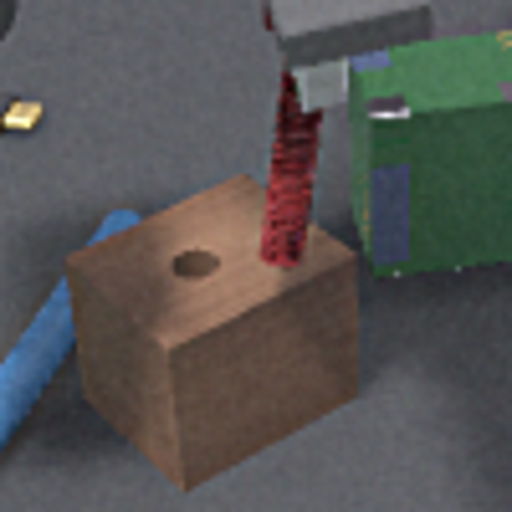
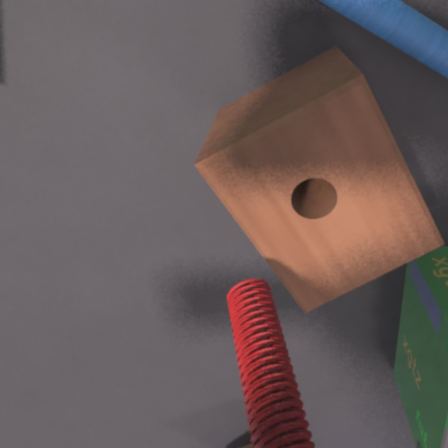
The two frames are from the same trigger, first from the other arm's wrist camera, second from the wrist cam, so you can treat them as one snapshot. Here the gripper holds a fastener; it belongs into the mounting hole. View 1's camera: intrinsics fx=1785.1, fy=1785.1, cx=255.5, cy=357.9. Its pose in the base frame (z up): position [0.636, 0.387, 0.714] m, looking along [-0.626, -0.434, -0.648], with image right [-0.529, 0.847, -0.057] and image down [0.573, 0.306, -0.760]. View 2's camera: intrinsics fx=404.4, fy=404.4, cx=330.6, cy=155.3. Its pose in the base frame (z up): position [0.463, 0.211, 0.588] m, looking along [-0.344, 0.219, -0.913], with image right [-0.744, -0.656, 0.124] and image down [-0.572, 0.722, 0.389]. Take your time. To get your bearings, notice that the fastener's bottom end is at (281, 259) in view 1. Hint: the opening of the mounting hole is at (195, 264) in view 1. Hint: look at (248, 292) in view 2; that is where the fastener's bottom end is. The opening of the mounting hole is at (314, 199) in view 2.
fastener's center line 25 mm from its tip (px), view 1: (298, 119)
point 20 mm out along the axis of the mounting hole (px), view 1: (185, 171)
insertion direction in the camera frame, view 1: [0.06, 0.76, 0.65]
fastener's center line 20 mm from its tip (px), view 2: (274, 407)
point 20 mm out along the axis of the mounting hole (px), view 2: (326, 267)
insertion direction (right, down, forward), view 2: [-0.12, -0.39, 0.91]
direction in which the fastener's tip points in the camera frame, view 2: [-0.34, -0.55, 0.77]
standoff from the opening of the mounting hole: 8.0 mm
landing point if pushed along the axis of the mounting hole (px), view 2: (251, 264)
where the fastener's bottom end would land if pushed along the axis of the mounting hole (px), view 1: (283, 296)

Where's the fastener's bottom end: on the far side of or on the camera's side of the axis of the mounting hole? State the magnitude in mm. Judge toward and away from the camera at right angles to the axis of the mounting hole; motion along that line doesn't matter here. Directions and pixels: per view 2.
far side, 14.1 mm

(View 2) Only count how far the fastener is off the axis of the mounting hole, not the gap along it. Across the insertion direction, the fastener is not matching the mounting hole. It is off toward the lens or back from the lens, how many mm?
Back from the lens, 14.1 mm.

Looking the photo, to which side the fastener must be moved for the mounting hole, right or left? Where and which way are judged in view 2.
Right

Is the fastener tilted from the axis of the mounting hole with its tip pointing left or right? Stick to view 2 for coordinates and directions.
left

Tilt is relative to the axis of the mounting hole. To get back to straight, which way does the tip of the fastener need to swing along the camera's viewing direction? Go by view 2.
Away from the camera

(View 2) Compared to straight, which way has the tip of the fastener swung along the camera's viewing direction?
Toward the camera

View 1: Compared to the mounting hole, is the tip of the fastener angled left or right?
Left.

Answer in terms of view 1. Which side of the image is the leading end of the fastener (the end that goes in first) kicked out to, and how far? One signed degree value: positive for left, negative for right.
10°
